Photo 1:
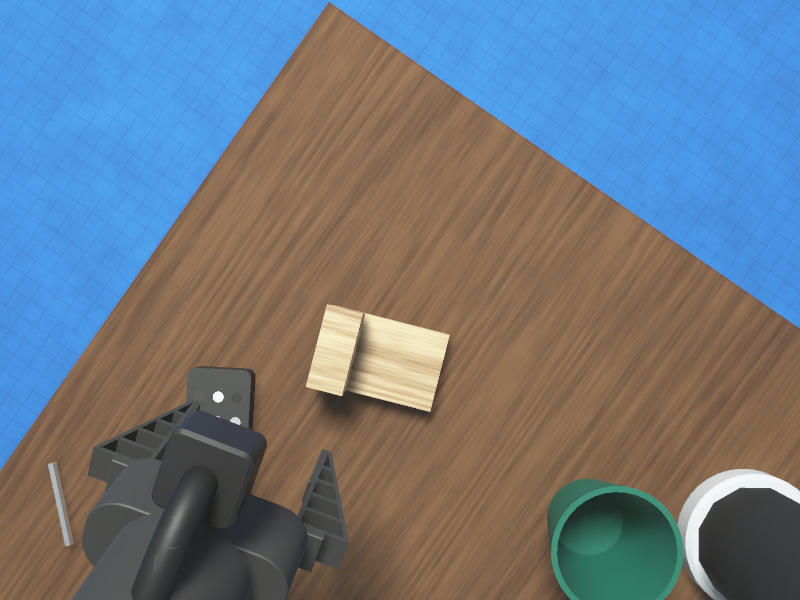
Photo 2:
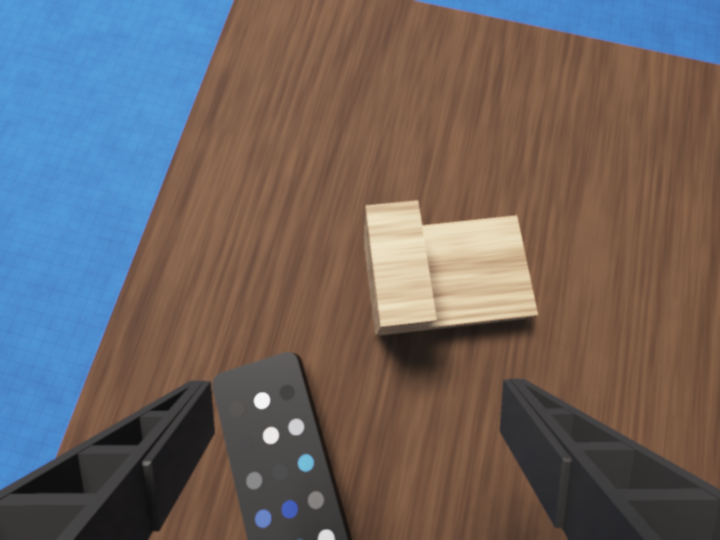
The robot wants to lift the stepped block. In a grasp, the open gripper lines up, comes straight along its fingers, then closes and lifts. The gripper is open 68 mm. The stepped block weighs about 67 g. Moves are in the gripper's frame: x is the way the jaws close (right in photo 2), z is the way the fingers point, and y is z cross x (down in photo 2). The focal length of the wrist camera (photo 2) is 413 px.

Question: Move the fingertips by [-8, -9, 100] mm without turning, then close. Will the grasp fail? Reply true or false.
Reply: true
